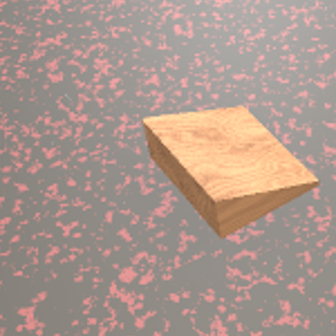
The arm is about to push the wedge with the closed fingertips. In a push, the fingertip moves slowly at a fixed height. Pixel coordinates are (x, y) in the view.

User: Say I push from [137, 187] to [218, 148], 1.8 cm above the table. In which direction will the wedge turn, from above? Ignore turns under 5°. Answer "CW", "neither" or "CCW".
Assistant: neither
